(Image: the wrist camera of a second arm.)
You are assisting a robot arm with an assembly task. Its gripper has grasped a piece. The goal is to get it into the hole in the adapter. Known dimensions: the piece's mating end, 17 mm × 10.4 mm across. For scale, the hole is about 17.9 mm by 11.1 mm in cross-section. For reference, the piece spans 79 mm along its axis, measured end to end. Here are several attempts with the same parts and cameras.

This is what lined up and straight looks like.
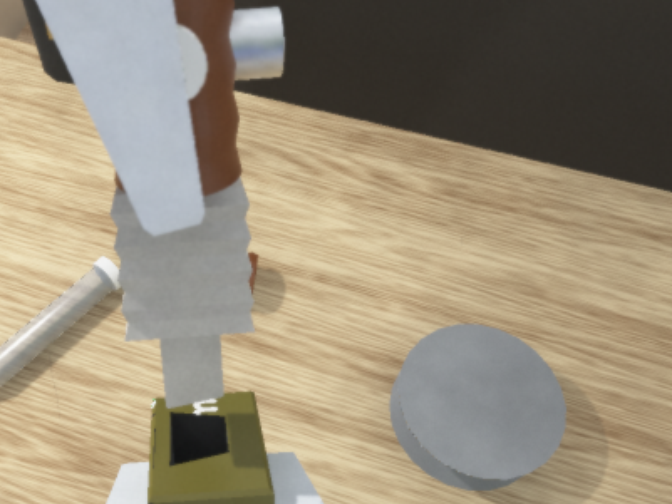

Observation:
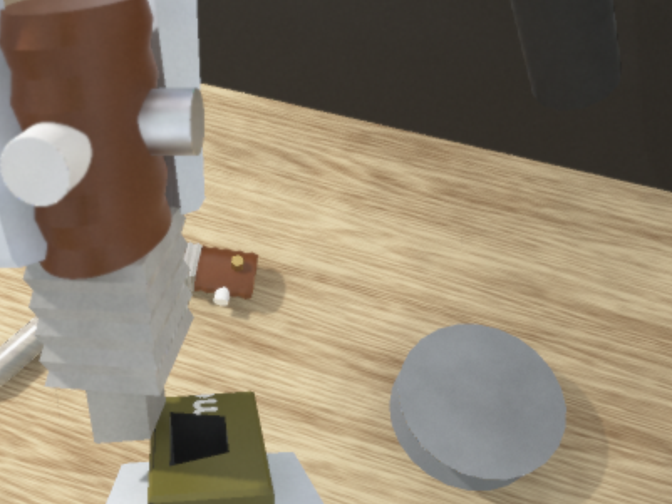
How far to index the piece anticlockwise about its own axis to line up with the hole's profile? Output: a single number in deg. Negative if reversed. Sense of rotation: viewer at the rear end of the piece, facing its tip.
15

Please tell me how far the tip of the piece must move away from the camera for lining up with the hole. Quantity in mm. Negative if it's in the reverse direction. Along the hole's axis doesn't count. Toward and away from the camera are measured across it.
-6.0

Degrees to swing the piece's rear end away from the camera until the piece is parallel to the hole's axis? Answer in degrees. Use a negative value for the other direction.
5
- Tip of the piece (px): x=133, y=419

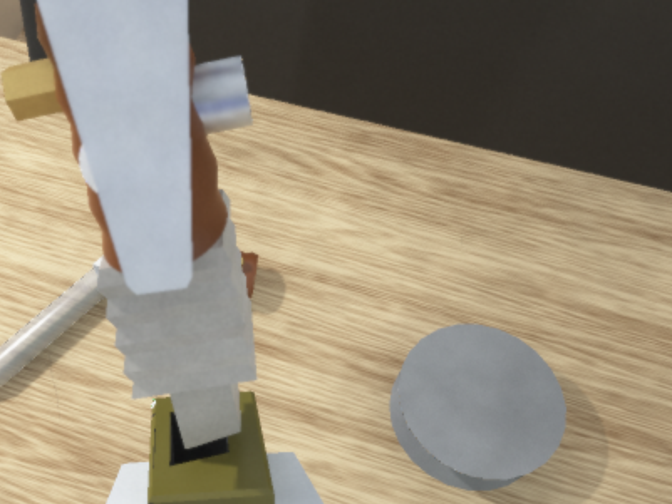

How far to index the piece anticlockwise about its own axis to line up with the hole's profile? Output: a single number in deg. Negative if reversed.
4

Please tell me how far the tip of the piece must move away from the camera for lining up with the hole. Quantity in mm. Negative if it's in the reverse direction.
-0.2

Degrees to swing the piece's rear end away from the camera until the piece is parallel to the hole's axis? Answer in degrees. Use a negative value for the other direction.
5
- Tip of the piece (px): x=213, y=416

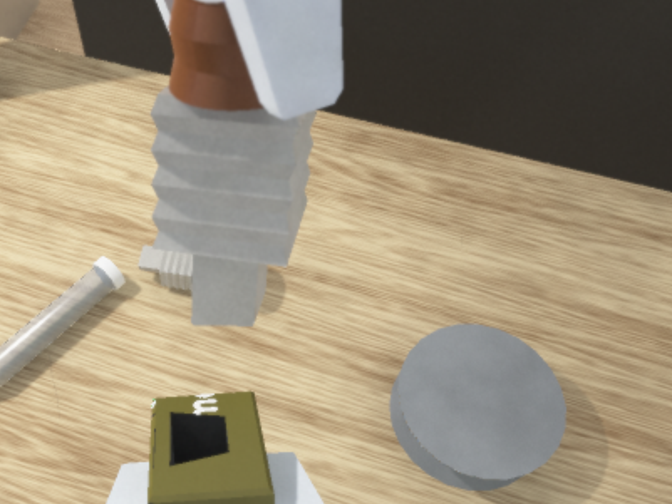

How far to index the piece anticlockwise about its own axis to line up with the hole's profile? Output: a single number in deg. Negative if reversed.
16

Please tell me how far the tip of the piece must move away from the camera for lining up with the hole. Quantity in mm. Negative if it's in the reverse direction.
-0.4

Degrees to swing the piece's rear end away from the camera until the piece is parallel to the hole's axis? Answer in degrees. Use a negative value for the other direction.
7
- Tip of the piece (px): x=231, y=306

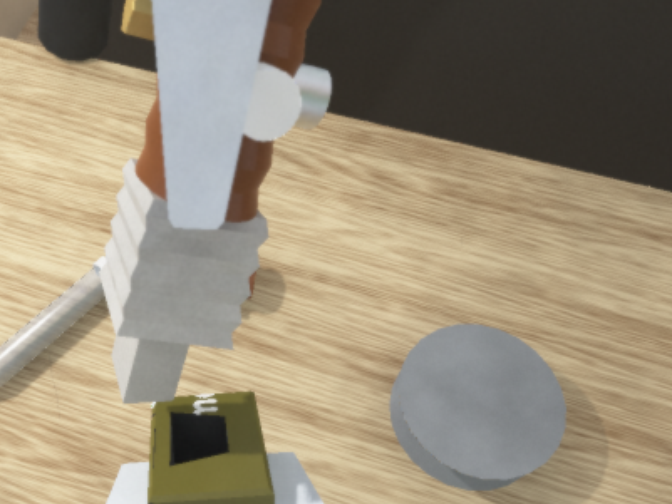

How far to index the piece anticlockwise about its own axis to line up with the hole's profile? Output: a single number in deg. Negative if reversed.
-12

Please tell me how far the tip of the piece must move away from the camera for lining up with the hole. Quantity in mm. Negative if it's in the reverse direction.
-6.1
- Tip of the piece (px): x=141, y=382

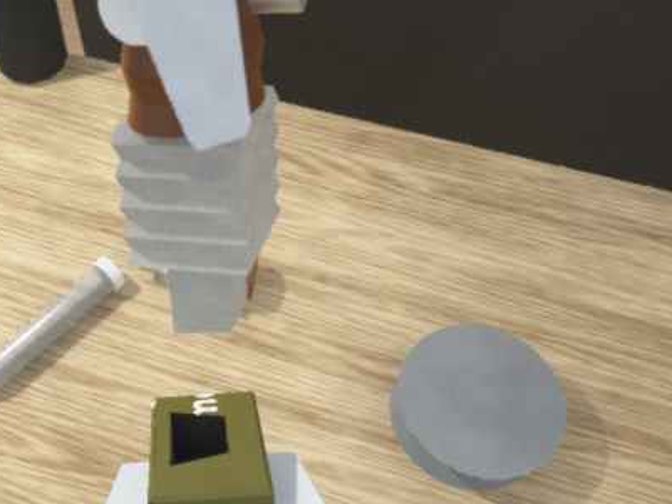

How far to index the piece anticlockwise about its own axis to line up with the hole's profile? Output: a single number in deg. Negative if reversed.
19

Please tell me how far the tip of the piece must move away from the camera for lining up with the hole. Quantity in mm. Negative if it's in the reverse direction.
-7.5

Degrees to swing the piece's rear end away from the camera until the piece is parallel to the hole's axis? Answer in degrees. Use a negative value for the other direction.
7
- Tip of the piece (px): x=213, y=313

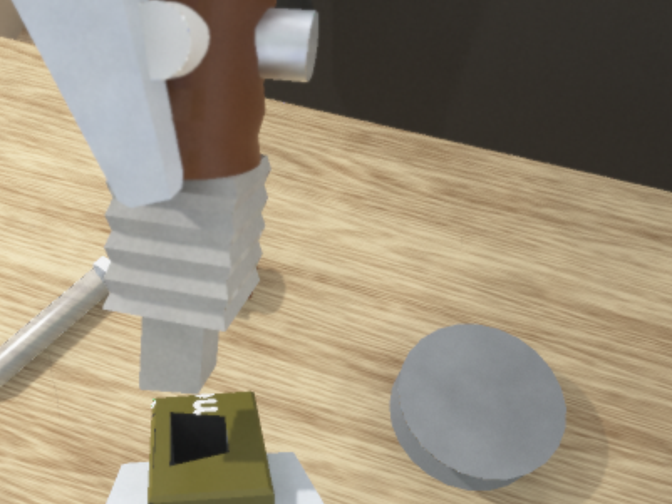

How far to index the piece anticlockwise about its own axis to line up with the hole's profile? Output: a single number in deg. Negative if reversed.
19

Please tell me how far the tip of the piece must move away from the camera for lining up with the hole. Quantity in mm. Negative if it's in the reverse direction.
-0.1

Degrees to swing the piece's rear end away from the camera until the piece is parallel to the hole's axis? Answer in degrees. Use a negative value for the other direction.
-2
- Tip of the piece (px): x=181, y=375

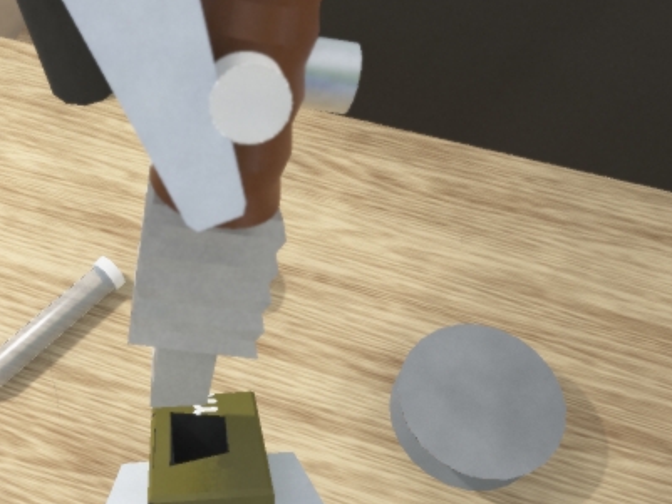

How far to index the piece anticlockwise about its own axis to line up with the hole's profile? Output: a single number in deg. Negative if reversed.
0

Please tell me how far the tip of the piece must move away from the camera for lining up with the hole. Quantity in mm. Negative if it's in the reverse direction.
-0.4

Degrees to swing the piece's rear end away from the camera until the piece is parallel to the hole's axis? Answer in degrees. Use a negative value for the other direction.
7
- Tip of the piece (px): x=178, y=383
